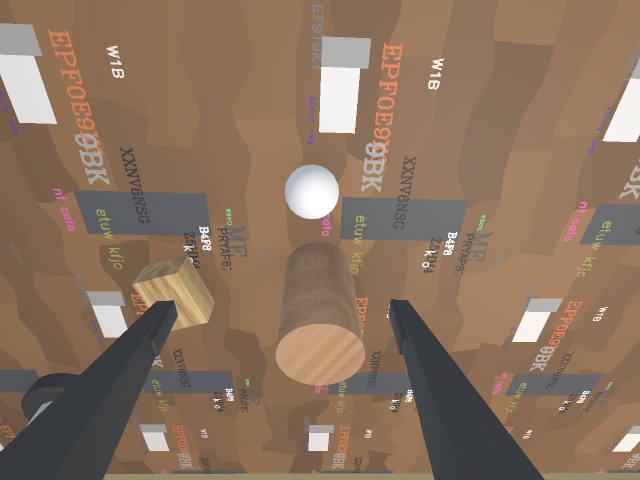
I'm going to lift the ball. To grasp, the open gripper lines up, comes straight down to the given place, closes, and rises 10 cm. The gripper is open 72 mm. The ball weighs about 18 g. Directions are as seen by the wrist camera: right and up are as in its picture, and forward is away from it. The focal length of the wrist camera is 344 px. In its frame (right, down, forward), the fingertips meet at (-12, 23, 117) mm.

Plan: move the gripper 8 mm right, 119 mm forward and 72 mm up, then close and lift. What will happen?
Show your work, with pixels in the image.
Open fingertips: (261, 167) and (366, 168)
Their height above the table: 21 mm
Way in: clear.
The fingers overlap it by 10 mm from their tips.
They only catch its edge, so the first finger pushes it aside.
Answer: A finger catches its edge, and pushes it aside.
